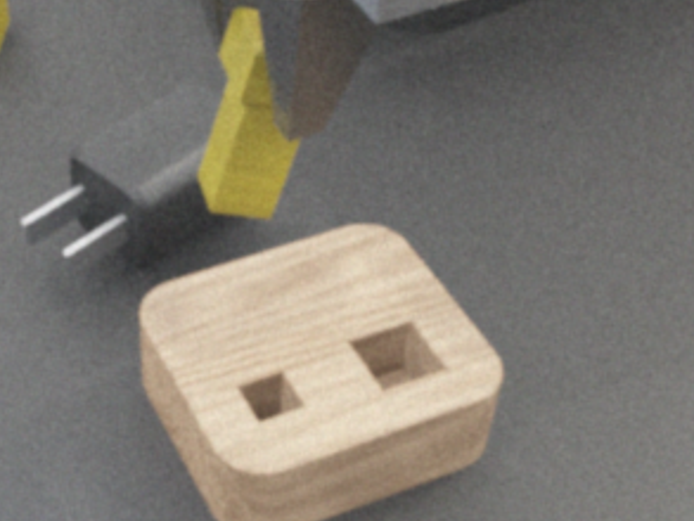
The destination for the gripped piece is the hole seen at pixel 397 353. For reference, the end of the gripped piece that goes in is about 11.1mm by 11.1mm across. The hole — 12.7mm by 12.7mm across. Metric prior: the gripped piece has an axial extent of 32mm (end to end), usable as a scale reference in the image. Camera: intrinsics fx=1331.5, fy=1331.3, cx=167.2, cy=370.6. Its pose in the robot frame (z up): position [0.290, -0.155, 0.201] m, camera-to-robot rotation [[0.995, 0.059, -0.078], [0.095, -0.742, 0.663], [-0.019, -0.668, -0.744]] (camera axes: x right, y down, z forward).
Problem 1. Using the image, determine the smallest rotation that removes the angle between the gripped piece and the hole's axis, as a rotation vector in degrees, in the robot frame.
[11, -15, 0]

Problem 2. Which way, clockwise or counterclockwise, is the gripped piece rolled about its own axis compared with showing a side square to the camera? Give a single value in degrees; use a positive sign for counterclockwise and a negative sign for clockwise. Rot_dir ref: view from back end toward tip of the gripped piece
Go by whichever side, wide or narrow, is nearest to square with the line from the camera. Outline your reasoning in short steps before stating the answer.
Across its tip, its midline runs from (205, 195) to (260, 202)
Square to the camera, that would run from (205, 189) to (260, 208)
So it's rolled about 23° counterclockwise
Answer: +23

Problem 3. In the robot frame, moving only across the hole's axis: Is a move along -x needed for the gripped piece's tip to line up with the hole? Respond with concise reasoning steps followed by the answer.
Move right ≈ 30.9 mm, along [1.00, -0.04, 0.00]
Move farther from the camera ≈ -16.2 mm, along [0.04, 1.00, 0.00]
x: 30.9 × 1.0 + -16.2 × 0.04 = 30.3 mm
Answer: No

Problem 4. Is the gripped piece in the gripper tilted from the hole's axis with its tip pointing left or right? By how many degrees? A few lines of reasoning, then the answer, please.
Tip at (233, 198)
20 mm back along its center line: (268, 98)
If it were straight, that would be at (235, 105)
The difference has a component of 30.9 px right
At about 6.05 px/mm, that's 30.9 / 6.05 = 5.1 mm
Its back end leans asin(5.1 / 20) = 15° that way, so its tip points left
Answer: 15 deg left

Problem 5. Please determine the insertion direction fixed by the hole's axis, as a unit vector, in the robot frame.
[0.00, 0.00, -1.00]

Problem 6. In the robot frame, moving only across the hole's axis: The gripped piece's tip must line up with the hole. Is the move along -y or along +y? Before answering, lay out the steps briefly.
Move right ≈ 30.9 mm, along [1.00, -0.04, 0.00]
Move farther from the camera ≈ -16.2 mm, along [0.04, 1.00, 0.00]
y: 30.9 × -0.04 + -16.2 × 1.0 = -17.4 mm
Answer: -y

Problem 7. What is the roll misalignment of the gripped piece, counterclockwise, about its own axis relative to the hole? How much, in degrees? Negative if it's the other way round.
-13

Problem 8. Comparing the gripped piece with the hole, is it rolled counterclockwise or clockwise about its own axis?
Clockwise

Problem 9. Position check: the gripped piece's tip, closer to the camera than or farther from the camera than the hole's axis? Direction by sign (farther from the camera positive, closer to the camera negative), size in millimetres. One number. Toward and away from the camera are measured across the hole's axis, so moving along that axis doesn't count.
+16.2

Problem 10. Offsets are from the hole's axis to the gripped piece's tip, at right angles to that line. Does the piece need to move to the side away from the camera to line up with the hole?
No

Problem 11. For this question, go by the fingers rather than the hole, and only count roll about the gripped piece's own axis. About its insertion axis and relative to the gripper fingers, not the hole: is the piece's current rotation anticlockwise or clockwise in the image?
clockwise

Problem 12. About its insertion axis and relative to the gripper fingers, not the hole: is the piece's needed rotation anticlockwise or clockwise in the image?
anticlockwise

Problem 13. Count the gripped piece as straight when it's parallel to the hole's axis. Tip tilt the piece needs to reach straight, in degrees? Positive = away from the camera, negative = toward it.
+12°

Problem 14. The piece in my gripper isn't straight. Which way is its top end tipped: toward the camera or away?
Away from the camera.

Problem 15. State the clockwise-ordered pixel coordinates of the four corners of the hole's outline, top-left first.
(348, 340), (410, 319), (447, 367), (383, 389)

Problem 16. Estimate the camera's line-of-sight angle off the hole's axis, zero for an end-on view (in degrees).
43

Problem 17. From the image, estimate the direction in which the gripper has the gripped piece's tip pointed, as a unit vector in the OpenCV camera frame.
[-0.26, 0.75, 0.60]

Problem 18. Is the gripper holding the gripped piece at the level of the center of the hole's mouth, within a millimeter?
No

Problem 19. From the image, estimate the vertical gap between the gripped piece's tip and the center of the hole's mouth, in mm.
18.7

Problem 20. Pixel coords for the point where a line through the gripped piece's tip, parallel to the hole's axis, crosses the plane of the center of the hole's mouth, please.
(231, 275)

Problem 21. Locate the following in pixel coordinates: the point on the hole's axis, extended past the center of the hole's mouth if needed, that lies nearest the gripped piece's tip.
(409, 276)

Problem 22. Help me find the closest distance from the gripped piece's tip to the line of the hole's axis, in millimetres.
34.9
